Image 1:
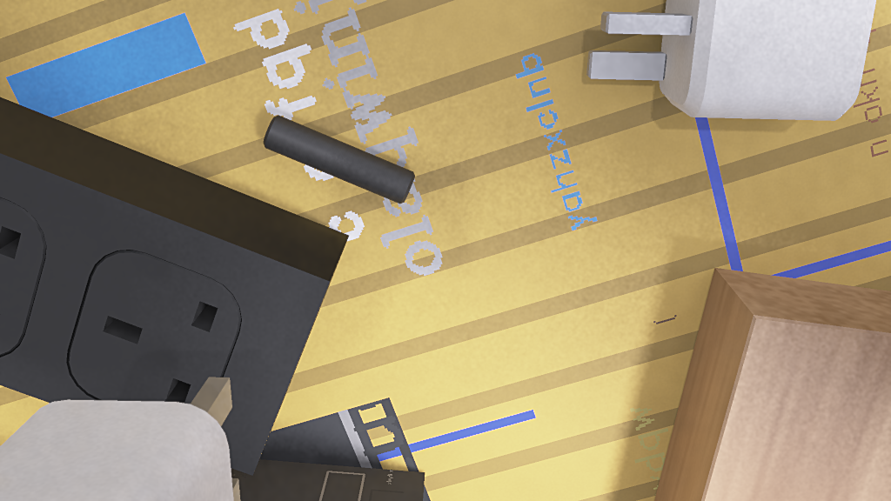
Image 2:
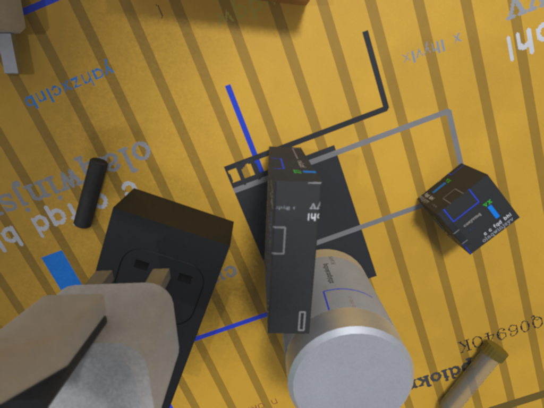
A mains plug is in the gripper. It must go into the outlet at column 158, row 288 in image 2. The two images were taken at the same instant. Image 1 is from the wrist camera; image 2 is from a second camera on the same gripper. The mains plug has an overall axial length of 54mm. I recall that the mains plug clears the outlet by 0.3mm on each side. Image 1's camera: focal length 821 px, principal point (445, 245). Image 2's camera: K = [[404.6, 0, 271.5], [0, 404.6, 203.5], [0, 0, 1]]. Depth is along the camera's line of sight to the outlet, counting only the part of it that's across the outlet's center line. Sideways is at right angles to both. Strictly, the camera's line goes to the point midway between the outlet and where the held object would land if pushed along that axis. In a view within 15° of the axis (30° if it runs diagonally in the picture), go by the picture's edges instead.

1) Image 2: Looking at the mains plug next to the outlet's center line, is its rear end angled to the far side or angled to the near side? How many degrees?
Far side, 2°
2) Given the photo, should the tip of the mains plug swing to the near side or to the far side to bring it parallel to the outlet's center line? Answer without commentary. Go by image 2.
Far side
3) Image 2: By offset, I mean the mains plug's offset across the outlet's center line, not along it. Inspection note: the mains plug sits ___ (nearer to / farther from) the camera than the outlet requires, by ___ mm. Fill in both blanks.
Nearer to, 17 mm
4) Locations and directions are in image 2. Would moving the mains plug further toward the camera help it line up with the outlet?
No
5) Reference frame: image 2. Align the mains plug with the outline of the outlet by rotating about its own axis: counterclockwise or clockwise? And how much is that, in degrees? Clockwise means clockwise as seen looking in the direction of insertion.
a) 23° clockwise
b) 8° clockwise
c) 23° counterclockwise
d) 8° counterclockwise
a
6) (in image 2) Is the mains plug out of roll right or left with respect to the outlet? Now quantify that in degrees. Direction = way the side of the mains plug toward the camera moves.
Left, 23°
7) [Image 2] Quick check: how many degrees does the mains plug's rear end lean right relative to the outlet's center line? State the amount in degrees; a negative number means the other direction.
-1
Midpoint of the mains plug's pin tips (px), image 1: (177, 440)
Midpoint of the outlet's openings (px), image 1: (153, 341)
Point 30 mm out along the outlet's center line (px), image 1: (100, 405)
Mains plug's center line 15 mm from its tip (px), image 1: (148, 485)
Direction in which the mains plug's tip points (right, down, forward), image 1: [0.04, -0.30, 0.95]
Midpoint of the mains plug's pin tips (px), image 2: (137, 295)
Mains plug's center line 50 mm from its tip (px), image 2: (81, 391)
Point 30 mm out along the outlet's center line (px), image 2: (141, 323)
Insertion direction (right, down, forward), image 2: [-0.04, -0.30, 0.95]
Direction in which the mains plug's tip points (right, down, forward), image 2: [-0.01, -0.32, 0.95]
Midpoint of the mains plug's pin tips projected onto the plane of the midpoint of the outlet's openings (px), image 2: (159, 254)
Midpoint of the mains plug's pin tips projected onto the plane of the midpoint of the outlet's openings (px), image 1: (230, 352)
